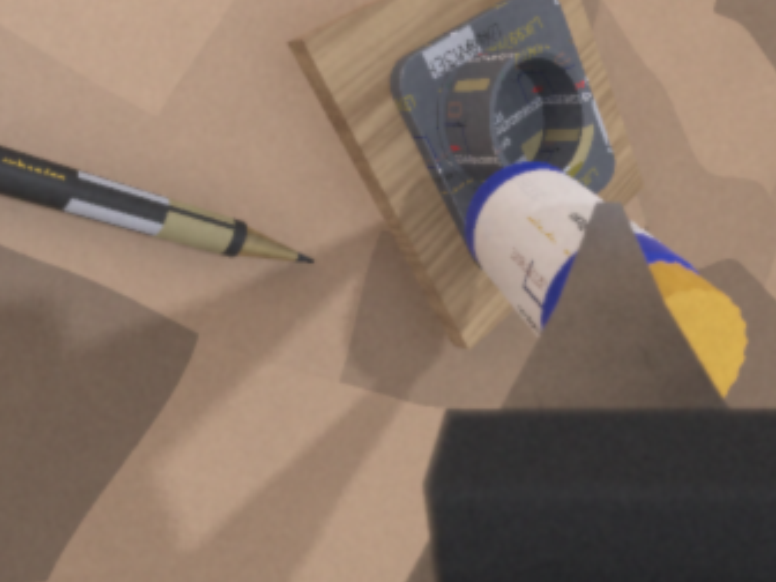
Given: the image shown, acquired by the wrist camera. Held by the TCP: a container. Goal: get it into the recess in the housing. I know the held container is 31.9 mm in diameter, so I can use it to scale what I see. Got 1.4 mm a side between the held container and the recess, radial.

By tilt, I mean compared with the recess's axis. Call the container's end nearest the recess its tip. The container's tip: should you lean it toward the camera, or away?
toward

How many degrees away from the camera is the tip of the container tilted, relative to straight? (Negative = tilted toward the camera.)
19.0°

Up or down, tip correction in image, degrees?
Down 15.9°

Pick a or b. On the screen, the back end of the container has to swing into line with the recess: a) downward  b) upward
b

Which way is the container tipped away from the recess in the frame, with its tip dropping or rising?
rising

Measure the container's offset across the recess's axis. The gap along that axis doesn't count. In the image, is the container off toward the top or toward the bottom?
Bottom

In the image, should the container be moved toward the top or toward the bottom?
Top

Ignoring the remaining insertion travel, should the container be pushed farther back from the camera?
Yes.

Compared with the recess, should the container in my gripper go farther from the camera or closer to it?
It should go farther from the camera.

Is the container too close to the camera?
Yes.
